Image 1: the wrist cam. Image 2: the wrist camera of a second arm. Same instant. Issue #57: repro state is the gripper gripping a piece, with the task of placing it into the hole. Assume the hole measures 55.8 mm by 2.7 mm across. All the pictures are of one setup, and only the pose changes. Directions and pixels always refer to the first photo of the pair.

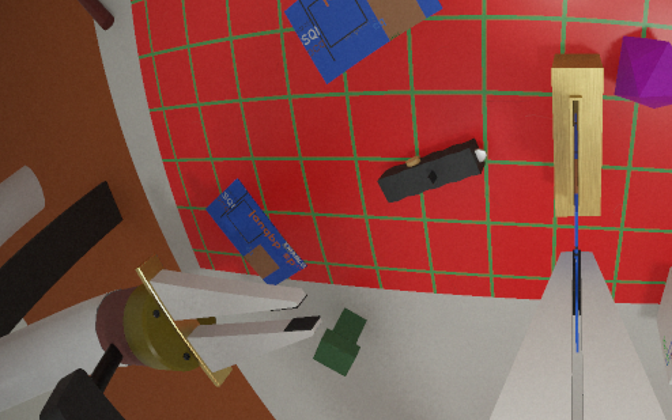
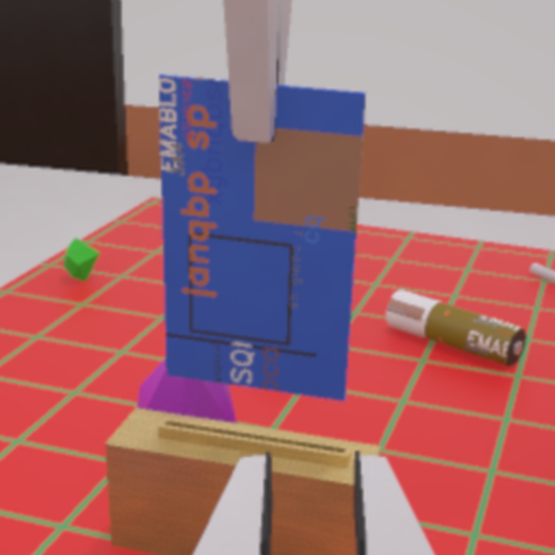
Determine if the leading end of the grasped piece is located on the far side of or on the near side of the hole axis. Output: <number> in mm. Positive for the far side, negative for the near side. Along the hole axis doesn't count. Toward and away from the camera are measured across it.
0
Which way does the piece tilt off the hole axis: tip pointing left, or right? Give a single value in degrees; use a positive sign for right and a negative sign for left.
0
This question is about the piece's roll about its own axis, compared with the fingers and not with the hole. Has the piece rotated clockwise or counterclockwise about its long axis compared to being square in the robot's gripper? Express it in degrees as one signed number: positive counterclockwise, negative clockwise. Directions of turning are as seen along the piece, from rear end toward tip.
0
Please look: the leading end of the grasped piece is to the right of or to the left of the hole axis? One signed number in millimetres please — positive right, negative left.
0
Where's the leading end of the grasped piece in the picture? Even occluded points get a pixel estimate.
[576, 169]
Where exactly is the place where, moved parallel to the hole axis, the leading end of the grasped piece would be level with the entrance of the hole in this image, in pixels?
[576, 155]

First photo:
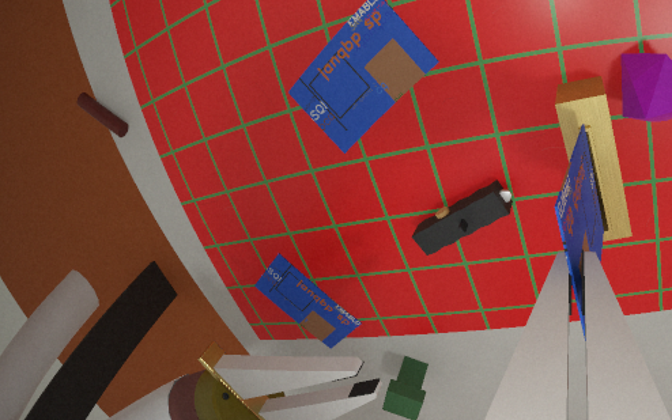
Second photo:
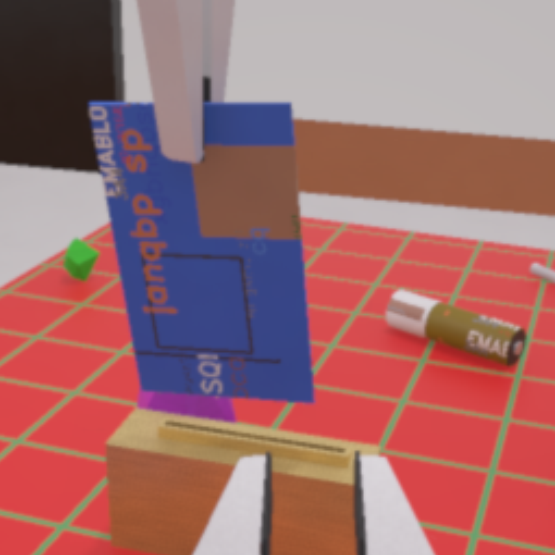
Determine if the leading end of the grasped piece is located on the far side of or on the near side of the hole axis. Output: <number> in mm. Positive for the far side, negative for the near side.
-8
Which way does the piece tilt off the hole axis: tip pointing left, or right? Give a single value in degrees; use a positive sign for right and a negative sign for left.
+5
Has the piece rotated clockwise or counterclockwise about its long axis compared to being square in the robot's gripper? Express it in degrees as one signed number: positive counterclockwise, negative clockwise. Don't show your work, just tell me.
+10
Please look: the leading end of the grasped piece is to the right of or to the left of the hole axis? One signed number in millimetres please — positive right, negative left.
-1
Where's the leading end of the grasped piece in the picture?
[593, 179]
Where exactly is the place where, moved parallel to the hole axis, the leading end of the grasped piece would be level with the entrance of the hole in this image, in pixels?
[592, 168]

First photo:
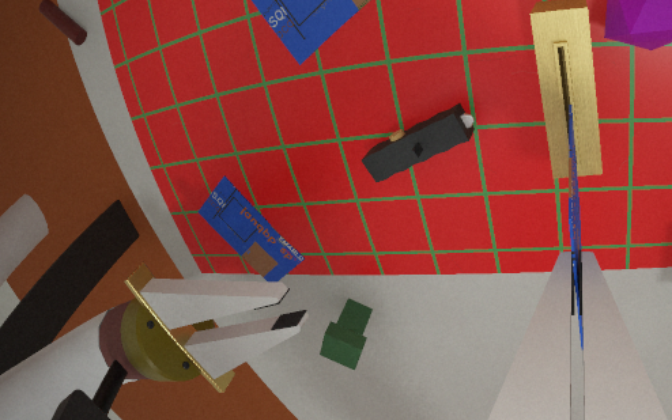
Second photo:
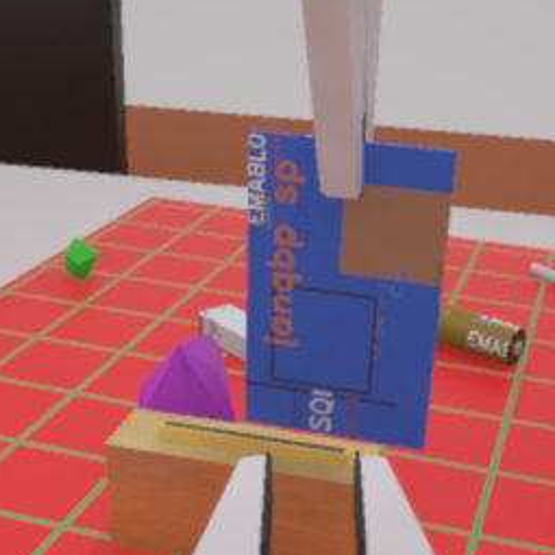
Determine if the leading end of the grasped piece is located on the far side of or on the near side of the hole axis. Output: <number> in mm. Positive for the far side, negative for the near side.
+24
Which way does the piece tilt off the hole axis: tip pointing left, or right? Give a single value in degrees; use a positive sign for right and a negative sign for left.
0
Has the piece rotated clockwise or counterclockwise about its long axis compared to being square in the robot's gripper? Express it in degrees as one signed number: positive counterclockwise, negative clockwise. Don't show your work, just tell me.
+4
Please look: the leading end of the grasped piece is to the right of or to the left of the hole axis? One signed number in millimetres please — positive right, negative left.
+3
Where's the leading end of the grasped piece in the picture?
[575, 160]
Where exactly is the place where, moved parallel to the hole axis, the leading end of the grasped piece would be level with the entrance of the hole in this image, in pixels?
[575, 156]
